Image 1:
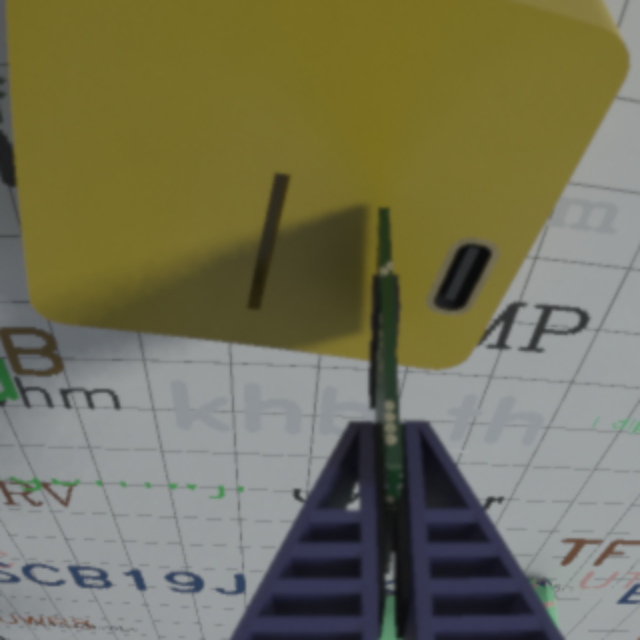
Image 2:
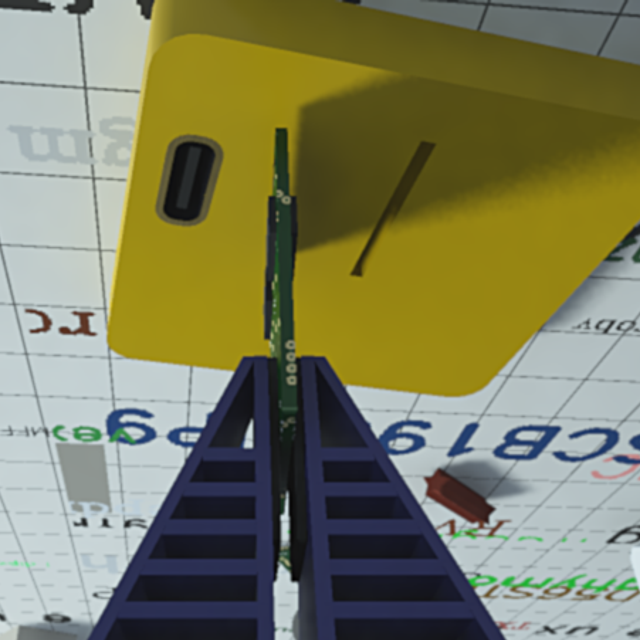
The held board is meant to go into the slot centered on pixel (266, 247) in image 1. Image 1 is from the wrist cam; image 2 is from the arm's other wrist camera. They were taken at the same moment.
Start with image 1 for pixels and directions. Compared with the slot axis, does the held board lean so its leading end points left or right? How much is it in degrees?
0°

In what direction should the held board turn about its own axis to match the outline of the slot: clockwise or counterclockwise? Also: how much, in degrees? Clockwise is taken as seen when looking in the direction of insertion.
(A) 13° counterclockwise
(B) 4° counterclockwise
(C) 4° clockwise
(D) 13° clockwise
D

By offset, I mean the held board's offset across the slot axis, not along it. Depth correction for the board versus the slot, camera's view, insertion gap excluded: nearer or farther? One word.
nearer

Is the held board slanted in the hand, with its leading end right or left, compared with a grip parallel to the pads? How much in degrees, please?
0°
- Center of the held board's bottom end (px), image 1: [380, 277]
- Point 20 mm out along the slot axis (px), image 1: [258, 351]
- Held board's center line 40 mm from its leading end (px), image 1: [388, 512]
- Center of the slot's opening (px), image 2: [388, 215]
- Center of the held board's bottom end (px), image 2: [277, 204]
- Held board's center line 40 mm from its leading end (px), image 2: [283, 452]
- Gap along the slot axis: 2.0 mm
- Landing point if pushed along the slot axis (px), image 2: [276, 193]
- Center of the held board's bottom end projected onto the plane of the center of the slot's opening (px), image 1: [380, 267]

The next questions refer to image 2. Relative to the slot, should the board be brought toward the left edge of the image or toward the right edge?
It should be brought toward the right edge.

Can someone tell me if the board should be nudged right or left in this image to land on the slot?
It should be nudged right.
